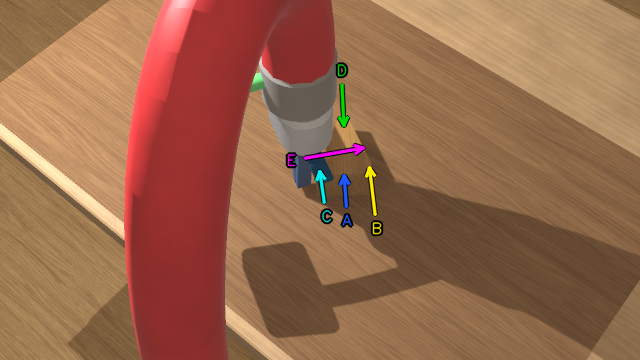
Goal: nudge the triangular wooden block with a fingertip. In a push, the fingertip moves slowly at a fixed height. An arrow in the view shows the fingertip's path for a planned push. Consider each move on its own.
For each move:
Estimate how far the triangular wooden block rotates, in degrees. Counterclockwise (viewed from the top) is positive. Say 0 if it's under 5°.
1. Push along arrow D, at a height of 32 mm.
0
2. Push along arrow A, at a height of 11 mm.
0
